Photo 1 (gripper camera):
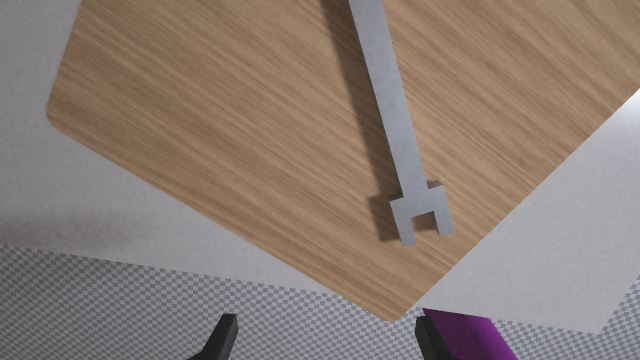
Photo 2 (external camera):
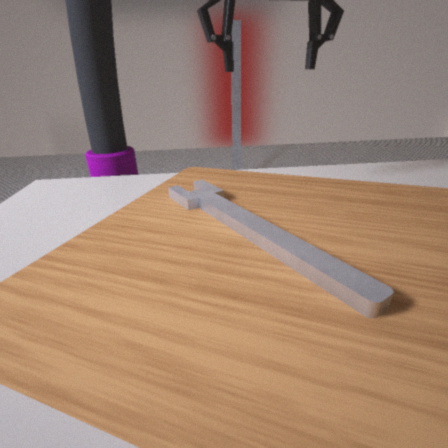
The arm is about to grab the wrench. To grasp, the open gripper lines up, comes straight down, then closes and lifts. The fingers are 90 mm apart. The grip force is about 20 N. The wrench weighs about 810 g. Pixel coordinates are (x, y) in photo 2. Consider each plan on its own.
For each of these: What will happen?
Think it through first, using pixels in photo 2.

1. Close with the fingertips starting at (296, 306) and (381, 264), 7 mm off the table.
Way in: clear.
The fingers overlap it by 7 mm from their tips.
Width at the pads: 23 mm
Once gripped, the pads press on it head-on.
Weight: about 810 g
Center of mass: (243, 221), 124 mm horizontally from the middle of where it's gripped
That's more twist than the pads can resist.
Answer: It swings in the fingers, since they grip too far from its center of mass.

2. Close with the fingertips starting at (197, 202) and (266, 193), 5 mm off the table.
Way in: a finger hits the wrench at (197, 197).
Answer: A finger hits the wrench on the way in.

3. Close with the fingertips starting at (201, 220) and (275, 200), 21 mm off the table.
Way in: clear.
Between the pads: nothing. They close 7 mm short of it.
Answer: The fingers miss it, and close on air.

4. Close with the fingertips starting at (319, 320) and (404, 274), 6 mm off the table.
Way in: clear.
The fingers overlap it by 8 mm from their tips.
Width at the pads: 23 mm
Once gripped, the pads press on it head-on.
Weight: about 810 g
Center of mass: (243, 221), 140 mm horizontally from the middle of where it's gripped
That's more twist than the pads can resist.
Answer: It swings in the fingers, since they grip too far from its center of mass.

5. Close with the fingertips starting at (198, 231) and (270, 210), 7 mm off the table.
Way in: clear.
The fingers overlap it by 7 mm from their tips.
Width at the pads: 24 mm
Once gripped, the pads press on it about 5° from head-on.
Weight: about 810 g
Center of mass: (243, 221), 6 mm horizontally from the middle of where it's gripped
The pads can hold that.
Answer: It's held firmly, and lifts cleanly.

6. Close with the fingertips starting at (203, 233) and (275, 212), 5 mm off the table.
Way in: clear.
The fingers overlap it by 9 mm from their tips.
Width at the pads: 23 mm
Once gripped, the pads press on it head-on.
Weight: about 810 g
Center of mass: (243, 221), 3 mm horizontally from the middle of where it's gripped
The pads can hold that.
Answer: It's held firmly, and lifts cleanly.
